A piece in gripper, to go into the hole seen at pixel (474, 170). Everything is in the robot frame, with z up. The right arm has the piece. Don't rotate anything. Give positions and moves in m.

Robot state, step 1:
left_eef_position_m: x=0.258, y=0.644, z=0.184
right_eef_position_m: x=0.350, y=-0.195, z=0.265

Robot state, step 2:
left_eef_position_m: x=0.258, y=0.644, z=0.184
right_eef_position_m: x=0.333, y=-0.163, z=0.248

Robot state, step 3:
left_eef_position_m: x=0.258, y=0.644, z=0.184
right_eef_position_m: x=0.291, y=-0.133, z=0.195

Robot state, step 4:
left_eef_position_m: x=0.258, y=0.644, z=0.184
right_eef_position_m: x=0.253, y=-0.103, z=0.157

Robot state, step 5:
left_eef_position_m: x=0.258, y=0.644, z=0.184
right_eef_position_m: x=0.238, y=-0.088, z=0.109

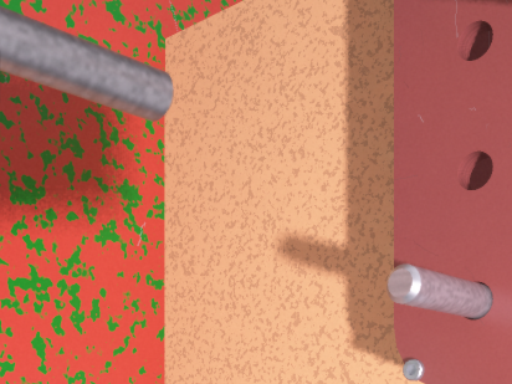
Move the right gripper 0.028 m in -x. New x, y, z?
x=0.210, y=-0.088, z=0.109
